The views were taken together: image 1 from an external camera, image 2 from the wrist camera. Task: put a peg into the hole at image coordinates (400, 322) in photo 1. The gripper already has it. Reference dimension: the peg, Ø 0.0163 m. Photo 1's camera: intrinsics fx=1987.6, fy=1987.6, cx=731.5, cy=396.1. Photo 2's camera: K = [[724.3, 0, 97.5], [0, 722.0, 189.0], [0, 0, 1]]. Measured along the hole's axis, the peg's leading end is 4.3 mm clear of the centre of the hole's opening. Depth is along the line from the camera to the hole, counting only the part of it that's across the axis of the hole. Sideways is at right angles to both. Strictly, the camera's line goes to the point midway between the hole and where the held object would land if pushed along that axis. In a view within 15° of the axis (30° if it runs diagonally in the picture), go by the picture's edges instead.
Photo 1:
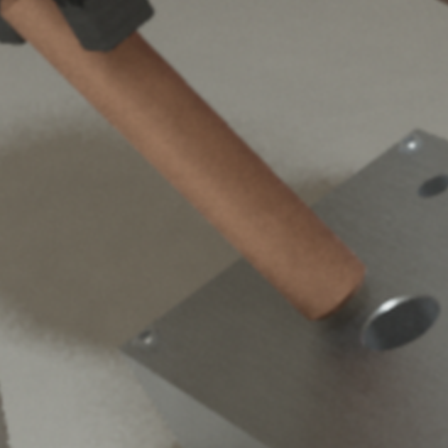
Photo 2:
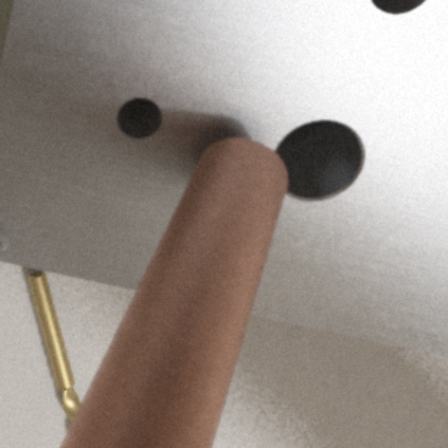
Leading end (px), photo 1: (341, 297)
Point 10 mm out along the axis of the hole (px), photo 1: (379, 284)
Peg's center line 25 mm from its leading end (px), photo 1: (255, 210)
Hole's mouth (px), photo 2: (318, 161)
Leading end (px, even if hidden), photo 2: (243, 172)
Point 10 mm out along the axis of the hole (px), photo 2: (332, 188)
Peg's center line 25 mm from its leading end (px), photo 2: (211, 255)
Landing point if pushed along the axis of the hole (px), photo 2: (239, 160)
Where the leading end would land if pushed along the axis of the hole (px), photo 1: (350, 313)
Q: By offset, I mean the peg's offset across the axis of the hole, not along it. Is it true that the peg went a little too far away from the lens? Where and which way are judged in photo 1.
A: Yes
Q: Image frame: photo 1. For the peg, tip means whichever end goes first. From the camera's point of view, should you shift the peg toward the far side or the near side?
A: The near side
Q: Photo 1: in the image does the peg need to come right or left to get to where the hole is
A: right
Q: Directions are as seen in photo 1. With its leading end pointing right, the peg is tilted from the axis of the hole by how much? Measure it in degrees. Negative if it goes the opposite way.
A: +15
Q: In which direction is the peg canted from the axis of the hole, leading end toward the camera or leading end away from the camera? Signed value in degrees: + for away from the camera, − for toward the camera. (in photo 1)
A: -14
